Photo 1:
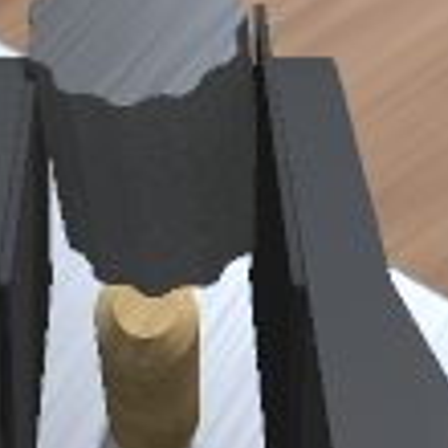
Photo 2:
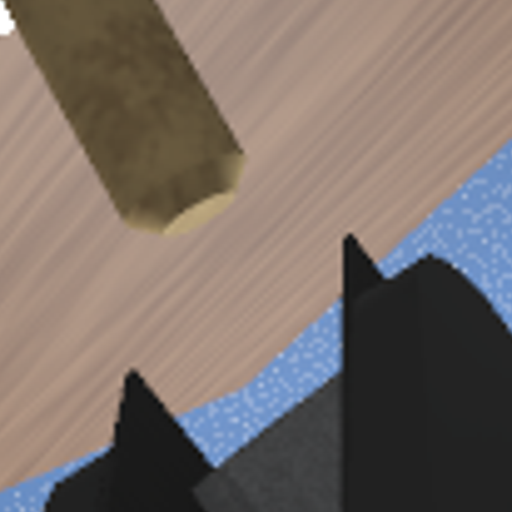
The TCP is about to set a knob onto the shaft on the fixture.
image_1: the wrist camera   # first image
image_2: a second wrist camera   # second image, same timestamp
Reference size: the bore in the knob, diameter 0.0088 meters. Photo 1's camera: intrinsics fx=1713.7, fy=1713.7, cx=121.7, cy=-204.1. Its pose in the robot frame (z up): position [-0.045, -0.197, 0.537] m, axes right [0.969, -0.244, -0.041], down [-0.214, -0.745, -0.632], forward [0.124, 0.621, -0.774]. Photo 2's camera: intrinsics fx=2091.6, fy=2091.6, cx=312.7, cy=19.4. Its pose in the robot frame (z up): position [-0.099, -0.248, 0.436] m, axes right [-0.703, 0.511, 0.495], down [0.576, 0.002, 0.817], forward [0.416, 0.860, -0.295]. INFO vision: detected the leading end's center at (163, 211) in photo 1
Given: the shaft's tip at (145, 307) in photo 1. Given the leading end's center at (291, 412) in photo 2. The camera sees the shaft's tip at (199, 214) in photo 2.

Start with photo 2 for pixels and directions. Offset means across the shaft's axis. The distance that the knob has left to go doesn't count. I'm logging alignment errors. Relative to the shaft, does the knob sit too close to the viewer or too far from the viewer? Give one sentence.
It sits too far from the viewer.
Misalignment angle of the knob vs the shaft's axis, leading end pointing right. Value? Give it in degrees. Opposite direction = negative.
-7
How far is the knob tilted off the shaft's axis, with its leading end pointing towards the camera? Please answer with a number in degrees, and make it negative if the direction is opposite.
10
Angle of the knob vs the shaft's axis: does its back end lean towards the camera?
no
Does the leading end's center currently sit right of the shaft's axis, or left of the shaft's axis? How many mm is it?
left, 1 mm
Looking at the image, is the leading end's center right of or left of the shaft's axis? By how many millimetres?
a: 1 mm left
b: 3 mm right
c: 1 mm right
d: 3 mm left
a
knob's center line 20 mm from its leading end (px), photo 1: (136, 26)
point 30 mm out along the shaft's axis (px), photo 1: (132, 125)
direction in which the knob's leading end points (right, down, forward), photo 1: [0.11, 0.77, 0.62]
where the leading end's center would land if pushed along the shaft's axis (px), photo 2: (189, 231)
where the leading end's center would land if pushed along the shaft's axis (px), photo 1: (167, 281)
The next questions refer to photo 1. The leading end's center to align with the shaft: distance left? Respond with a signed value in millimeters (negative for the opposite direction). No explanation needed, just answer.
2
